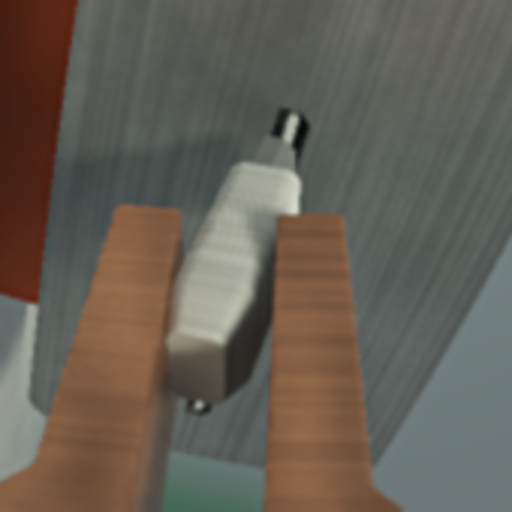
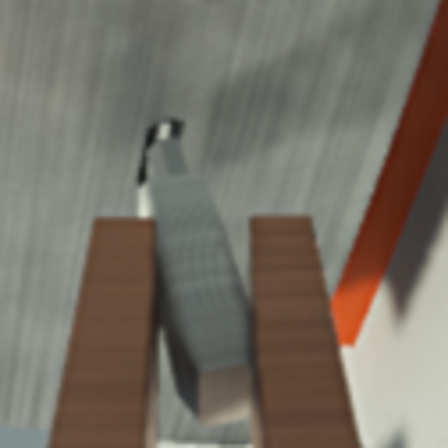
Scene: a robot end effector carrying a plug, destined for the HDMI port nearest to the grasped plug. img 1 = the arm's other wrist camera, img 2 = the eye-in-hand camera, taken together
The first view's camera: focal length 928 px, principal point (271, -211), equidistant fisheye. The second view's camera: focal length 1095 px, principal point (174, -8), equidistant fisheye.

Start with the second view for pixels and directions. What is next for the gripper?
Tilt the plug's back end 9° left and 5° closer to the camera, pivoting on its leading end. Twist it 12° clockwise, as seen from its back end. Move the plug 1.2 mm farther from the camera. Then push it straight in.
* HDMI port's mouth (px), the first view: (285, 147)
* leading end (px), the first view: (279, 176)
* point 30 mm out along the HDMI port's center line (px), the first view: (267, 295)
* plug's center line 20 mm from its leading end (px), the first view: (243, 262)
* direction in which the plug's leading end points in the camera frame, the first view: [0.24, -0.20, 0.95]
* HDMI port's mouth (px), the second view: (159, 158)
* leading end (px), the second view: (162, 173)
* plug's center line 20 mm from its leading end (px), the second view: (190, 275)
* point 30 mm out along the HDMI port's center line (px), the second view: (164, 299)
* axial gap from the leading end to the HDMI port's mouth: 5.3 mm
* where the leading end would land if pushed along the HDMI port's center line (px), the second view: (161, 151)
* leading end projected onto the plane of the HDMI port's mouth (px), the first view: (282, 153)
